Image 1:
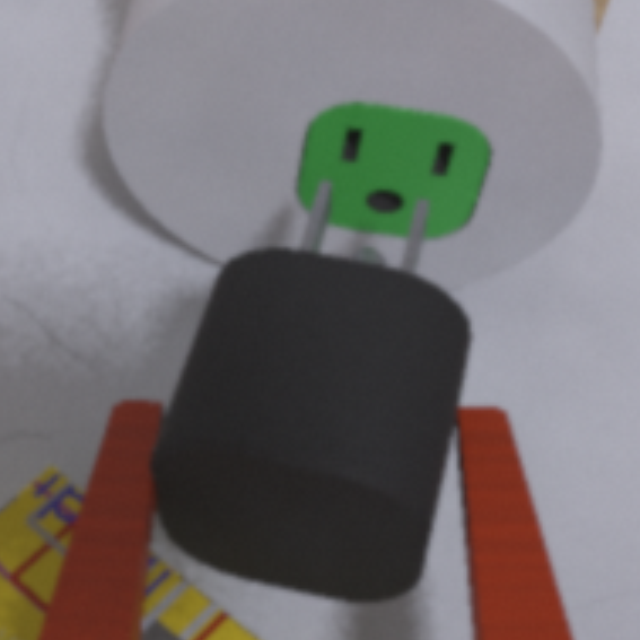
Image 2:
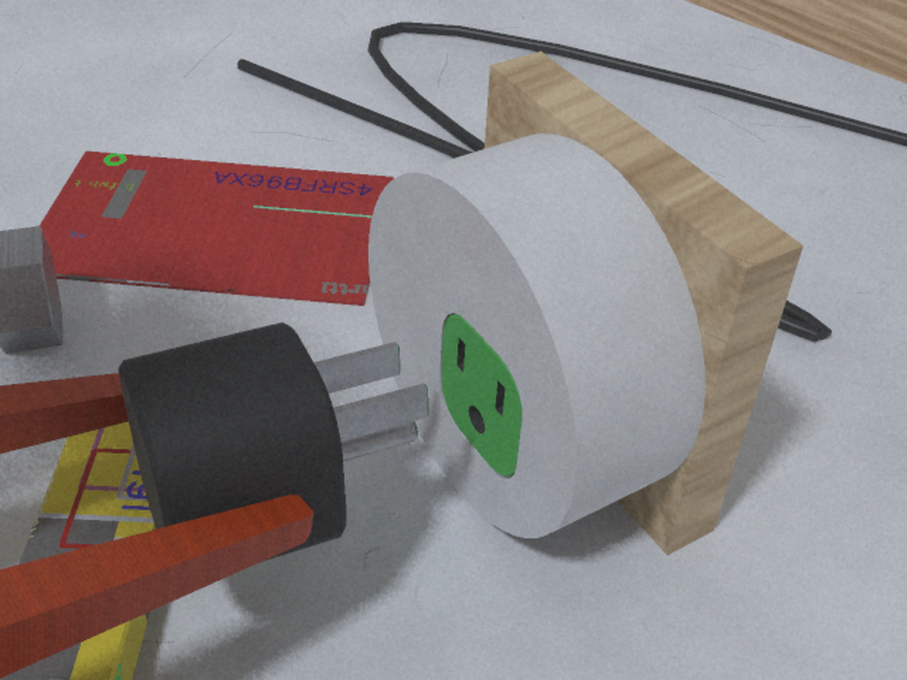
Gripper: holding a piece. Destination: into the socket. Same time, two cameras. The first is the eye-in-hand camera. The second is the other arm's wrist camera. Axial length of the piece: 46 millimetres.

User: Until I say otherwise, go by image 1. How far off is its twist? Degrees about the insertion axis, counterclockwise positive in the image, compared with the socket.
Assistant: +6

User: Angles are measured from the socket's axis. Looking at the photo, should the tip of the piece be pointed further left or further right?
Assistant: It should be pointed further left.

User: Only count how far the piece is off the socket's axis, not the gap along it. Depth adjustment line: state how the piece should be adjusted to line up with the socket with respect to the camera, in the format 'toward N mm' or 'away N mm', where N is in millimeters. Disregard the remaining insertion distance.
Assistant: away 3.2 mm

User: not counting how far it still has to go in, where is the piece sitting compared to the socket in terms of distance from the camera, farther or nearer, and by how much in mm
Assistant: nearer, 3.2 mm

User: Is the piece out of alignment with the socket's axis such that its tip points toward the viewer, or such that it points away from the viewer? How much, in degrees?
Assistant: Away, 2 deg

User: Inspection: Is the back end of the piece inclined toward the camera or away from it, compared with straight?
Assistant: The back end is inclined 2° toward the camera.
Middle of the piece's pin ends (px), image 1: x=372, y=229
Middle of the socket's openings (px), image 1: x=391, y=175
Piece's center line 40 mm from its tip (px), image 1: x=299, y=486
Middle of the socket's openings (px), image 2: x=478, y=396
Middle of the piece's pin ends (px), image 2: x=413, y=401
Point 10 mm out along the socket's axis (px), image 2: x=430, y=416
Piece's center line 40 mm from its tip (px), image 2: x=185, y=464
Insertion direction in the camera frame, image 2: [0.85, -0.33, 0.41]
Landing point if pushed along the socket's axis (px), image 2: x=472, y=377
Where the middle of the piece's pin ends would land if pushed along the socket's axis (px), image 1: x=379, y=159
